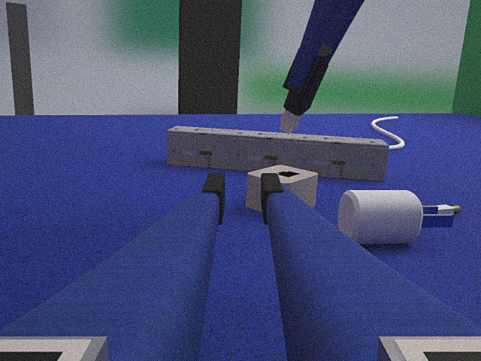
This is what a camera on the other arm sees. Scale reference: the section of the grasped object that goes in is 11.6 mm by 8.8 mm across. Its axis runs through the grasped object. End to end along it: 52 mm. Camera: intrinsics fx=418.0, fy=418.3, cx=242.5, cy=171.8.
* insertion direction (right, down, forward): [-0.05, 0.97, 0.24]
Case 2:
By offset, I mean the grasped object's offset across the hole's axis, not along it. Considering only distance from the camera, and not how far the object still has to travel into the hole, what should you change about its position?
Move it closer to the camera
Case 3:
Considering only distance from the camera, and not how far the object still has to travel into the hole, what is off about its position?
It is too far from the camera
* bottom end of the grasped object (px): (288, 128)
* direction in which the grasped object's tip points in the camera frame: [-0.23, 0.72, 0.66]
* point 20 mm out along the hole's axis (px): (291, 140)
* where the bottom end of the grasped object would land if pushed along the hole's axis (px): (285, 170)
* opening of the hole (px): (288, 174)
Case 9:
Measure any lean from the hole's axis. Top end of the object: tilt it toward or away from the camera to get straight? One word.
away
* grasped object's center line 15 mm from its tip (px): (296, 107)
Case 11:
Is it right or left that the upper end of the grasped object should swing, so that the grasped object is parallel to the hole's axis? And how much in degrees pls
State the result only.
14 degrees left
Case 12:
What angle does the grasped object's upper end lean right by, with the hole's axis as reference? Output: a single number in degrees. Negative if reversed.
+14
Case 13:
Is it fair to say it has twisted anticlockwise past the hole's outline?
Yes
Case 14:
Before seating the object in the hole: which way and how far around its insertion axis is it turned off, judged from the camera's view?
counterclockwise 10°
